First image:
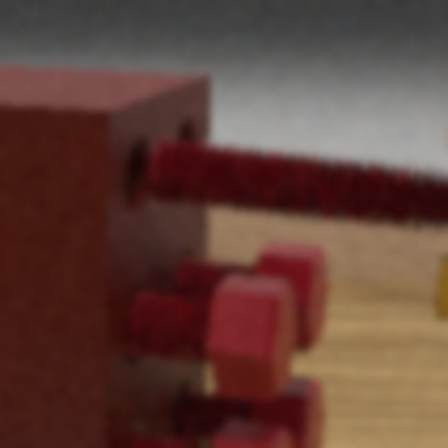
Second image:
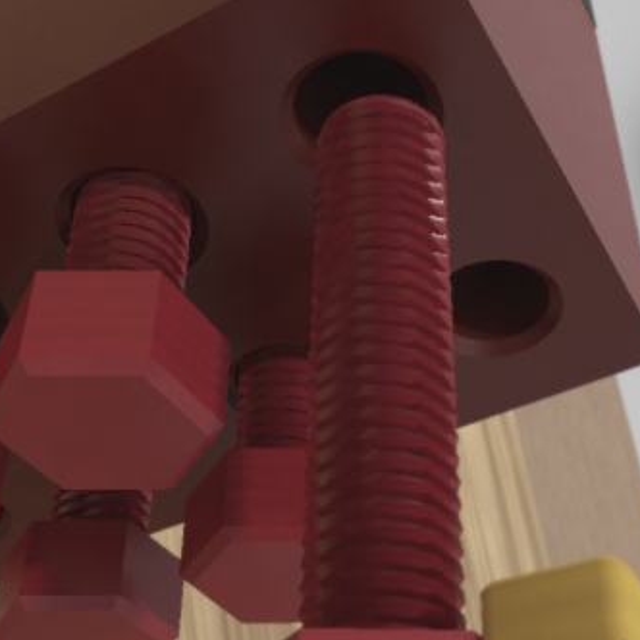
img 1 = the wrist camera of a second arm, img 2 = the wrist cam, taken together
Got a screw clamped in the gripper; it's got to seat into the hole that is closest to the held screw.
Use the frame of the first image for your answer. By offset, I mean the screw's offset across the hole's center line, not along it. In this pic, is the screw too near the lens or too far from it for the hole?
Too far

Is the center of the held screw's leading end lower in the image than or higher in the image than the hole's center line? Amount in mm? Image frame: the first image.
higher, 1.7 mm

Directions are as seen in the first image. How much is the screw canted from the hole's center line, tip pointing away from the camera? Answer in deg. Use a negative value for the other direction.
-4

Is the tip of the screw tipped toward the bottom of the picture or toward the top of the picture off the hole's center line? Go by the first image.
up

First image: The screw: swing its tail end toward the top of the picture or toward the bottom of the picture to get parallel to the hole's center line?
up
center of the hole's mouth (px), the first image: (139, 177)
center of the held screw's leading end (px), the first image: (158, 169)
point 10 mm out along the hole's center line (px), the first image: (193, 181)
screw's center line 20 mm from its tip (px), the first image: (269, 182)
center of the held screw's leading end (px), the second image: (381, 142)
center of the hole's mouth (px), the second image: (361, 119)
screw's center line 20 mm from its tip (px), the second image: (381, 311)
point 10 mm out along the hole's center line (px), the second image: (362, 191)
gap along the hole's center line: 3.2 mm
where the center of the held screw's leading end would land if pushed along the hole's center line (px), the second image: (380, 120)
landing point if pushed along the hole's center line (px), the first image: (141, 168)
